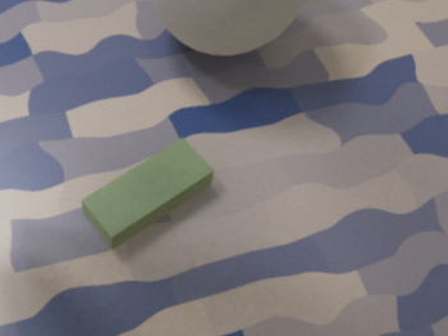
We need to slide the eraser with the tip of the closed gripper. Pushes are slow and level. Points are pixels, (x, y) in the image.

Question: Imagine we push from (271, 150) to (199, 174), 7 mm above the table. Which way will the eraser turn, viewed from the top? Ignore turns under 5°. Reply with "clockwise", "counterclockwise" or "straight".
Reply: straight

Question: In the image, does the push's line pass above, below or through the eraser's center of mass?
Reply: Through it

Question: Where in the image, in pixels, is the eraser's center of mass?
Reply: (148, 192)
